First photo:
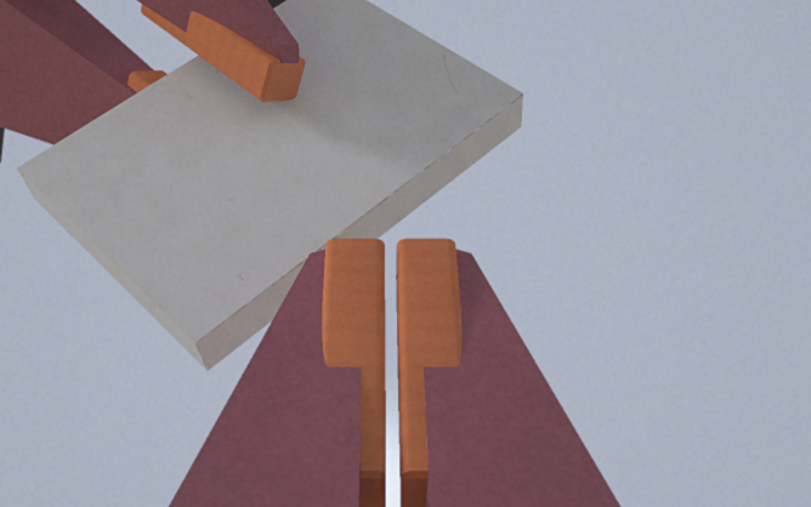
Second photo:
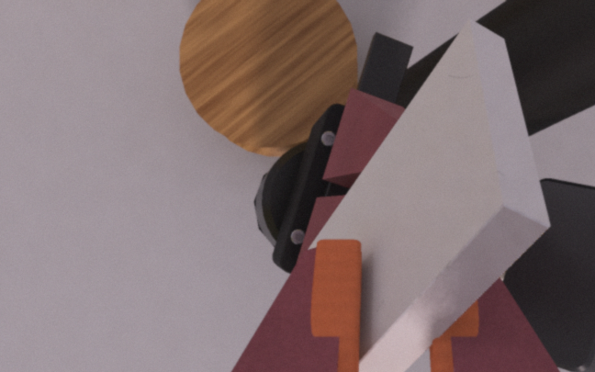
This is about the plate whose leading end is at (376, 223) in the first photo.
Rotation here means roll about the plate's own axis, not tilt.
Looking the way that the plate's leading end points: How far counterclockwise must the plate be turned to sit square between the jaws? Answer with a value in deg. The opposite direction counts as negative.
30
